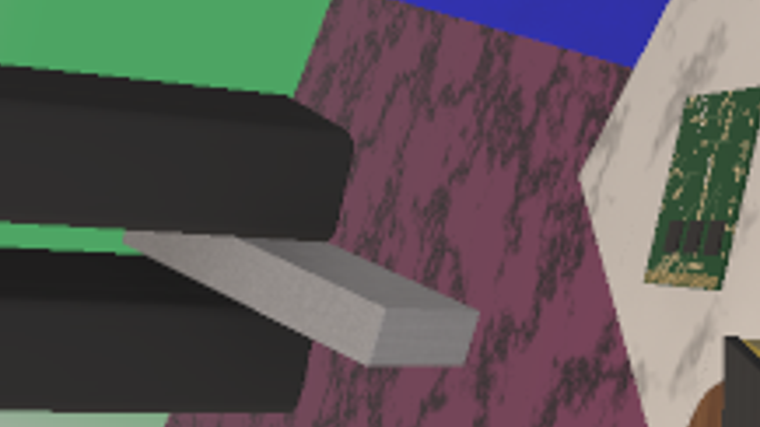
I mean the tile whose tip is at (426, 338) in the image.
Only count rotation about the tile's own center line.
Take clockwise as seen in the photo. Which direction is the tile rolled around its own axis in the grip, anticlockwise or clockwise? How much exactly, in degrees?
Clockwise, 7°
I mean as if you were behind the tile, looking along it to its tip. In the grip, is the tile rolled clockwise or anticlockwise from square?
Anticlockwise
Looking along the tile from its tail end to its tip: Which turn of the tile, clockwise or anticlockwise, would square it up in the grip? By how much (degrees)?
Clockwise, 7°
